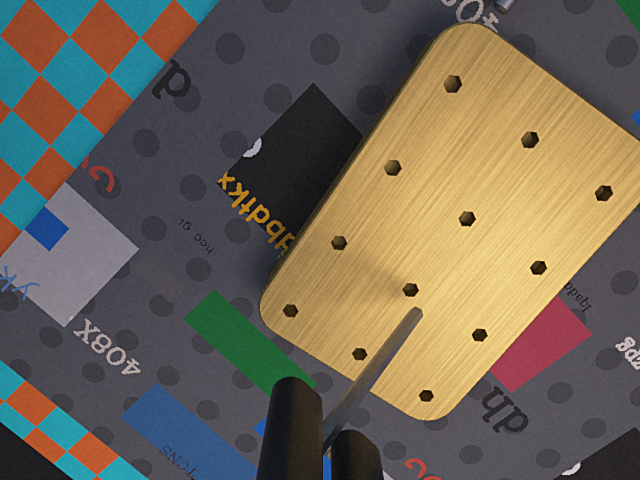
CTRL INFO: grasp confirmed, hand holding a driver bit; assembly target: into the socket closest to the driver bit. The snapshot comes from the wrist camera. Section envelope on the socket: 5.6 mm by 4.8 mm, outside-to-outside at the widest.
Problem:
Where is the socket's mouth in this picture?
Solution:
(410,290)
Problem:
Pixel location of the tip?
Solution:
(417,312)
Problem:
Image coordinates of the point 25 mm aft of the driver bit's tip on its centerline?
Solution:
(385,353)
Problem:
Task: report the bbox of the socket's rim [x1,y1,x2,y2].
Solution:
[403, 283, 418, 296]
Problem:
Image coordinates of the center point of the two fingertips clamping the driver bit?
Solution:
(326,423)
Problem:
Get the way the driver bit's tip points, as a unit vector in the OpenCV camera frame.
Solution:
[0.51, -0.37, 0.77]
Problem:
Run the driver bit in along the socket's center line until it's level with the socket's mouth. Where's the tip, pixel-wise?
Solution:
(413,299)
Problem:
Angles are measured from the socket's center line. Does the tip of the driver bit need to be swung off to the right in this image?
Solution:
No.
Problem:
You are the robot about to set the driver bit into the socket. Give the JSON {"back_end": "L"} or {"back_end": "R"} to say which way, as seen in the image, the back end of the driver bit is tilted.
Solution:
{"back_end": "L"}
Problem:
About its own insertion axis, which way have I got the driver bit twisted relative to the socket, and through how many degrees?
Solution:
Clockwise, through 12 degrees.
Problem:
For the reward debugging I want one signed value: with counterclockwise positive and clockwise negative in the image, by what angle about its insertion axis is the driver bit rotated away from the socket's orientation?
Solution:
-12°
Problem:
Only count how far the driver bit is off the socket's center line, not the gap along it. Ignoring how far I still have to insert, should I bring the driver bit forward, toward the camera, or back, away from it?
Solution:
I should bring it forward.
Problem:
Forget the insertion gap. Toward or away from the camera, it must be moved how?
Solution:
Toward the camera
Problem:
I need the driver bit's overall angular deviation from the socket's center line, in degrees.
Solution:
29
